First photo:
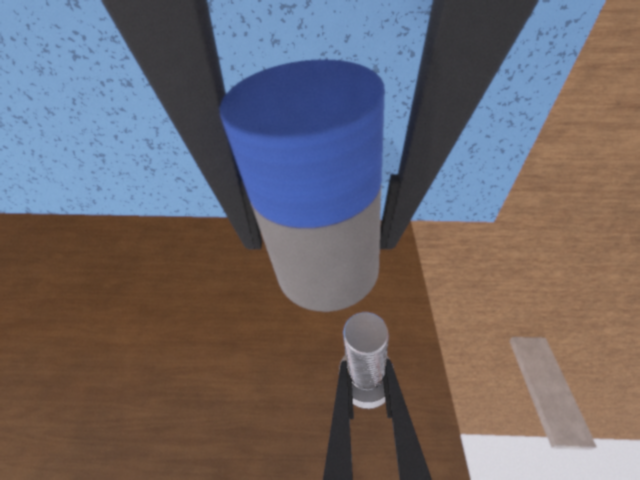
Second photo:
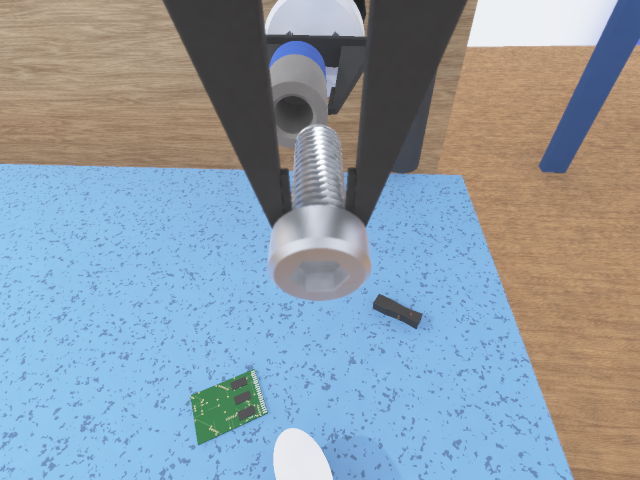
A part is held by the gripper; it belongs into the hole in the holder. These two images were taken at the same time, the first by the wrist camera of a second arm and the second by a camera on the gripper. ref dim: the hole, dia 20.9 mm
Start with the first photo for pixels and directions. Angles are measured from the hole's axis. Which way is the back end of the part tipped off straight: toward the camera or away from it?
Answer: The back end is tipped away from the camera.

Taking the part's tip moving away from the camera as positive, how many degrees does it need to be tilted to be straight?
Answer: 3°

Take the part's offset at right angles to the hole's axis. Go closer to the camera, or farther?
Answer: Farther.

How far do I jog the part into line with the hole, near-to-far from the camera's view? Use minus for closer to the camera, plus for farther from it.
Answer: +7.2 mm

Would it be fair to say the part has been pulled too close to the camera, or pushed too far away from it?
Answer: pulled

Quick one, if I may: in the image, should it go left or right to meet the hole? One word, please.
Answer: left
